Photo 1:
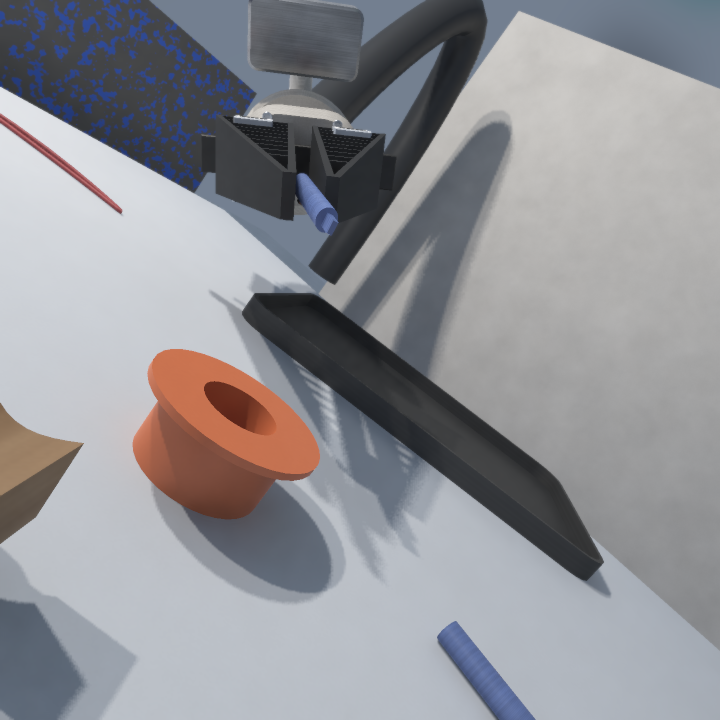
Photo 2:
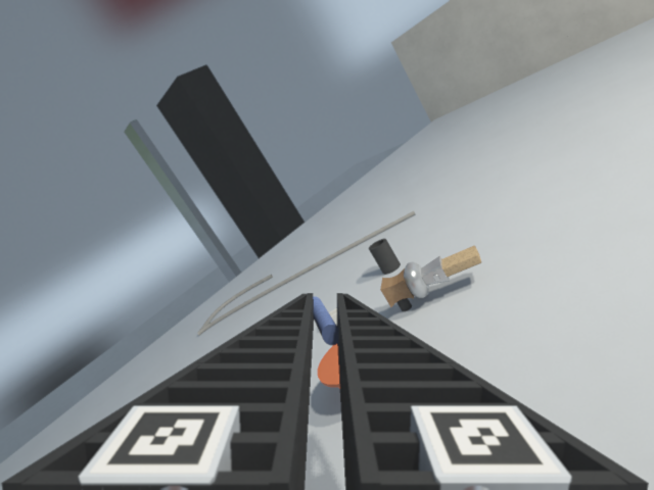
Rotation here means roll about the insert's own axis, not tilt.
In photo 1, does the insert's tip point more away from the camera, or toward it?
toward
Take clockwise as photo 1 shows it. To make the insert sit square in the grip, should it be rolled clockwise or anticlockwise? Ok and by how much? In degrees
23° anticlockwise
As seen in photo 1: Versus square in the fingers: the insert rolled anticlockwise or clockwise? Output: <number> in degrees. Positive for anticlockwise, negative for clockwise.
-23
